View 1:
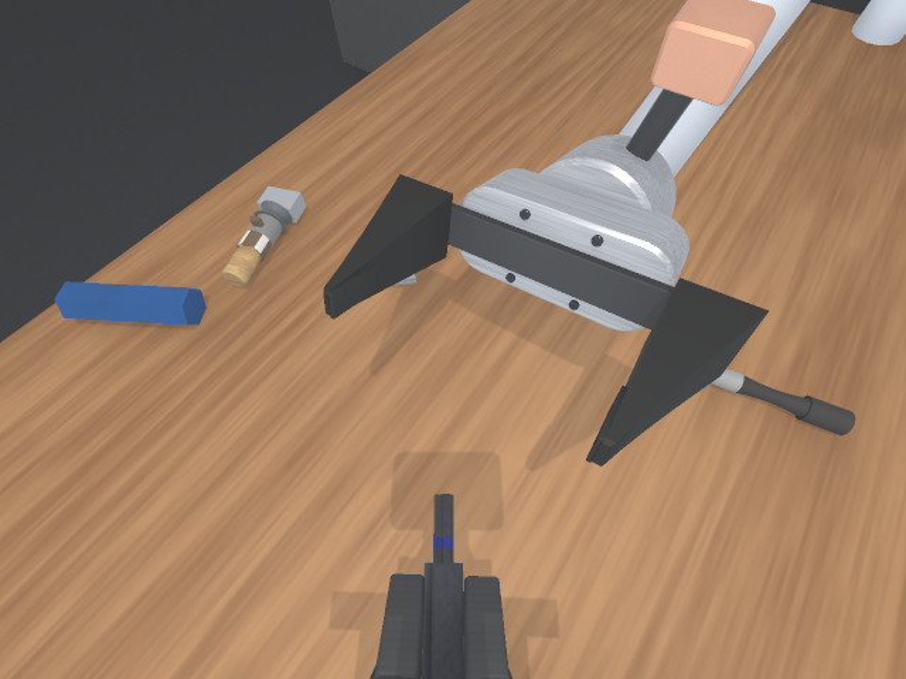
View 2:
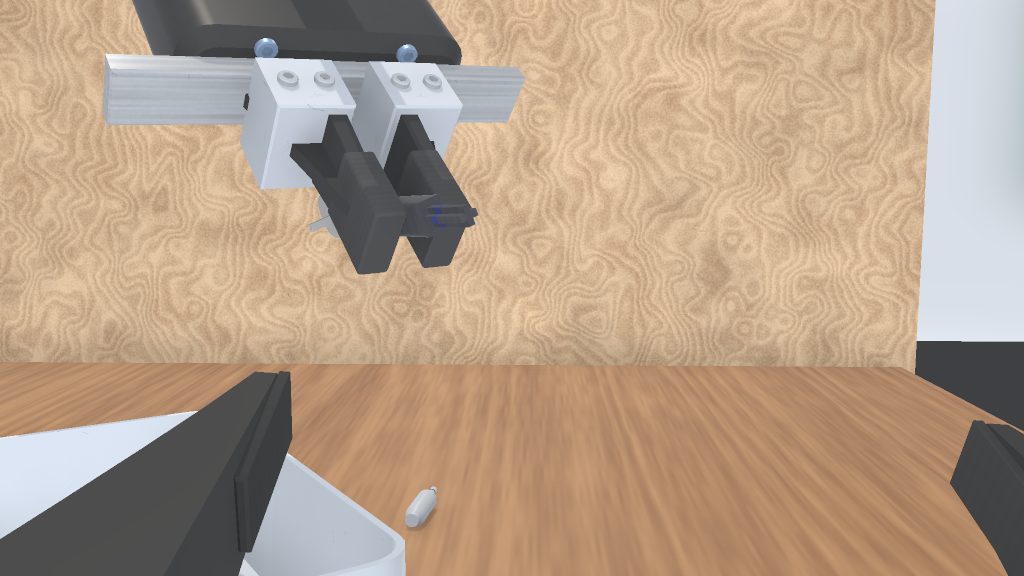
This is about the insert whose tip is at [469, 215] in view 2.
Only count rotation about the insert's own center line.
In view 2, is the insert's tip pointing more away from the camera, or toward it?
toward
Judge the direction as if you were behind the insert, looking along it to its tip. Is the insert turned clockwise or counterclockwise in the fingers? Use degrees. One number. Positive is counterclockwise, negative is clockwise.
-18.9
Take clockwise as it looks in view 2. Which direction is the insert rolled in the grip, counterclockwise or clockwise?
counterclockwise
